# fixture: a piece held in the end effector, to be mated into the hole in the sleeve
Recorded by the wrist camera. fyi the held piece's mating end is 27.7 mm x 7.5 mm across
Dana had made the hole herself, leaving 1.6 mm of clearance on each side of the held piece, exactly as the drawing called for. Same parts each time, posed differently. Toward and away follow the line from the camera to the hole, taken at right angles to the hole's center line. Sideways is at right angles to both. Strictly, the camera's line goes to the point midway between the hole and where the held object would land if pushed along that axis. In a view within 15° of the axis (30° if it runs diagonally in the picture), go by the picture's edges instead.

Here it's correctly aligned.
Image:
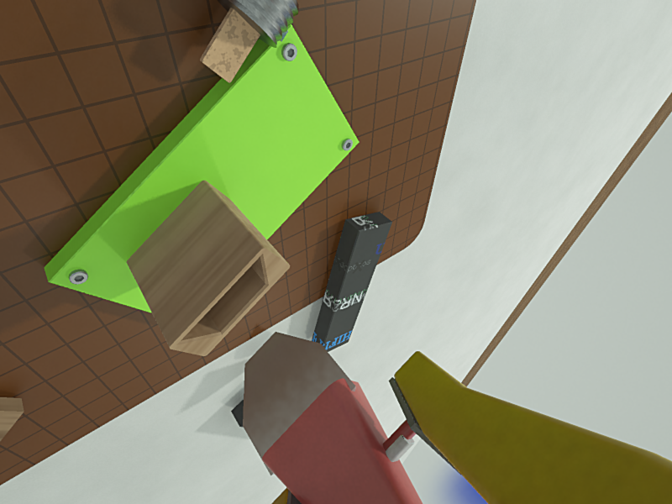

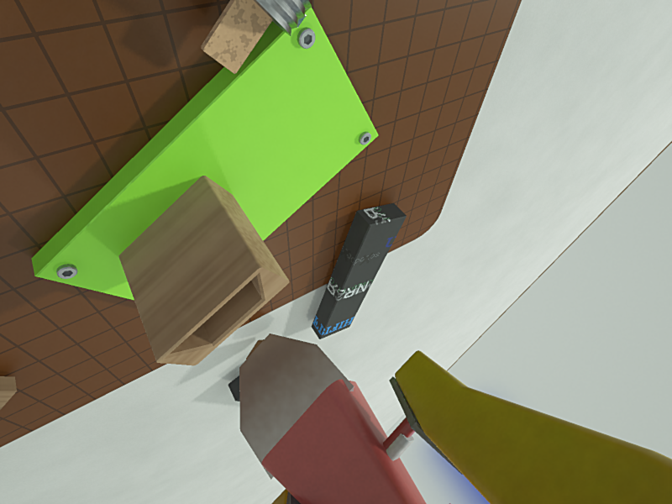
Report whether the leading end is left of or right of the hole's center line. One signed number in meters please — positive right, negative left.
0.0038

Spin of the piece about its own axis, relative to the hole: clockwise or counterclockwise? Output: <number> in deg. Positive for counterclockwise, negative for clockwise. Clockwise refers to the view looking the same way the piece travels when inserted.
-2

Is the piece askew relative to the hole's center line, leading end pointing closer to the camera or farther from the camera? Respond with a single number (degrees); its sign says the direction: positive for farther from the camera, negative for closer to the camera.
5

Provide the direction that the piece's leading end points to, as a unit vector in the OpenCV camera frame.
[-0.64, -0.57, 0.52]

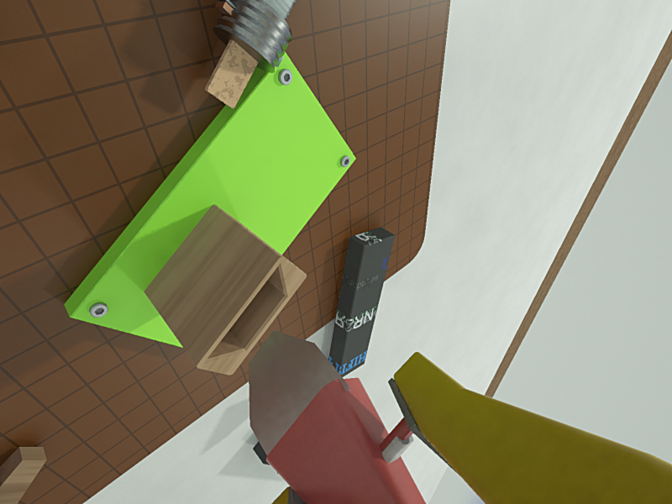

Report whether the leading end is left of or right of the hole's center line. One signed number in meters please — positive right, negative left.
-0.0035

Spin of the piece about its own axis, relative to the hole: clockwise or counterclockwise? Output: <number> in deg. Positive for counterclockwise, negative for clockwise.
11

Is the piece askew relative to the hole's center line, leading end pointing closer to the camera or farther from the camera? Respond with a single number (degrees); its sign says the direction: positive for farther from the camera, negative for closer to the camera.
-5

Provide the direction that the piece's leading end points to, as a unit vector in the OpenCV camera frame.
[-0.60, -0.57, 0.55]

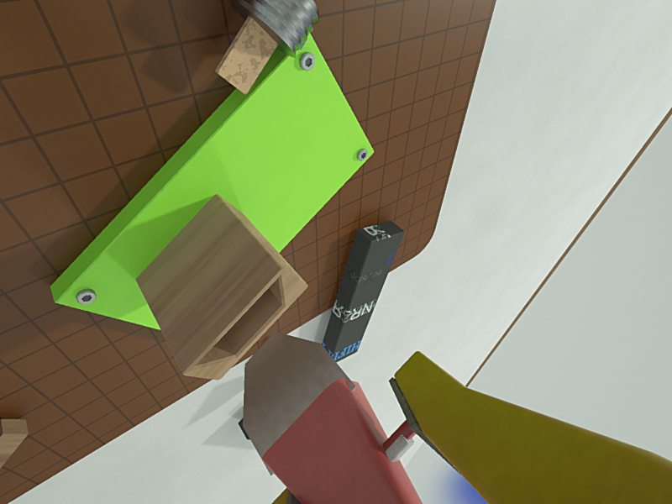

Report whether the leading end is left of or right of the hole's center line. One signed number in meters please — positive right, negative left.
0.0000

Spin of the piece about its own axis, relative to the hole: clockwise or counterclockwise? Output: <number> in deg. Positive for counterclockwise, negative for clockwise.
0

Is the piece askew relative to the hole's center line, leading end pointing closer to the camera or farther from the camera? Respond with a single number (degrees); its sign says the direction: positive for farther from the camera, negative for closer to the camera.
0

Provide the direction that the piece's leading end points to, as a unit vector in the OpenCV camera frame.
[-0.60, -0.57, 0.55]

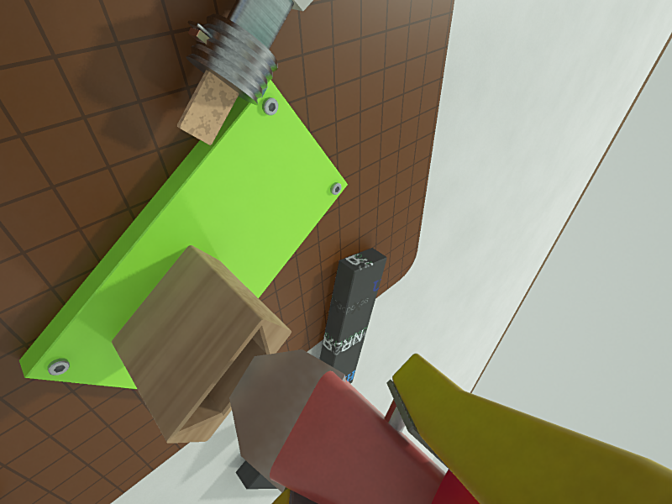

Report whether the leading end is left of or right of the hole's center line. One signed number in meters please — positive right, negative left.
0.0032

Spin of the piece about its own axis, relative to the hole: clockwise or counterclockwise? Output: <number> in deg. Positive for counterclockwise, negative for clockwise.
-6

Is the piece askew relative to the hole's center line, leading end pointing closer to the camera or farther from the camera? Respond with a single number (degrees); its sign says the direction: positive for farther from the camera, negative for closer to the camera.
5

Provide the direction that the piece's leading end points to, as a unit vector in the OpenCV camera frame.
[-0.79, -0.30, 0.53]

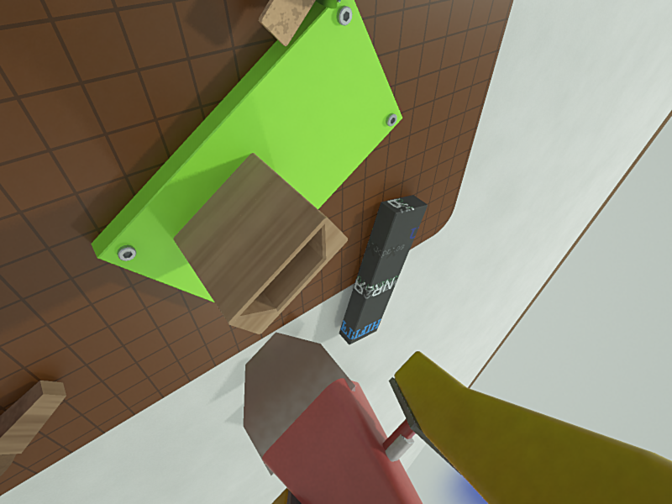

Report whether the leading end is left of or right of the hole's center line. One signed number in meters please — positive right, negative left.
-0.0175

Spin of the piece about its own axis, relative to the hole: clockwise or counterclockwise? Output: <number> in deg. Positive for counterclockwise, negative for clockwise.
-1

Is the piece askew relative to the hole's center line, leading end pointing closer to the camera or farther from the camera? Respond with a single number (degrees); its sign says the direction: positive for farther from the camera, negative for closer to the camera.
0

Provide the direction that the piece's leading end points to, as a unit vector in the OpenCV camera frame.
[-0.60, -0.57, 0.56]
